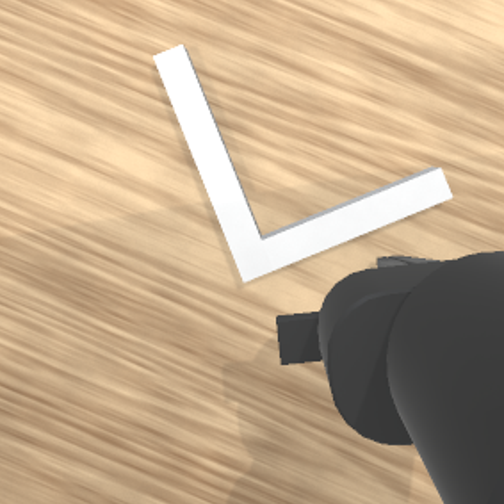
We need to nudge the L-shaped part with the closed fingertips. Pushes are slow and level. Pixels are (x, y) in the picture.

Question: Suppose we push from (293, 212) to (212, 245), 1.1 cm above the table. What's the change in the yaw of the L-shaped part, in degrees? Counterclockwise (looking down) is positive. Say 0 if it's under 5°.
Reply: -18
